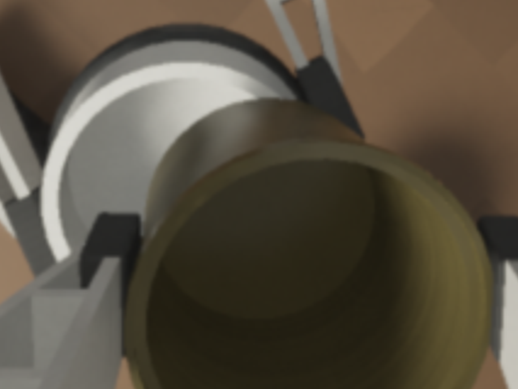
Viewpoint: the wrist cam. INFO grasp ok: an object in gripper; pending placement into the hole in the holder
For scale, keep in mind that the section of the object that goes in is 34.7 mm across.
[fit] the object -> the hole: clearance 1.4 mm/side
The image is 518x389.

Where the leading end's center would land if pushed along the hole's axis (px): [263, 208]
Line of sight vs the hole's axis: 20°
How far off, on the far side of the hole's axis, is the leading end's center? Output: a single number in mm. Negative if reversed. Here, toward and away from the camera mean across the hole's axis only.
+2
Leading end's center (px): [264, 212]
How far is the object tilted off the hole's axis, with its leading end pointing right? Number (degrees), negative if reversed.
-5
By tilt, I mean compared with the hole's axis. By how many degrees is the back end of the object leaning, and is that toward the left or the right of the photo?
5°, toward the right.
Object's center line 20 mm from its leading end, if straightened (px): [274, 267]
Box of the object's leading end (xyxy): [145, 97, 379, 321]
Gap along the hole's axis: 2 mm
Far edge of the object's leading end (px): [272, 320]
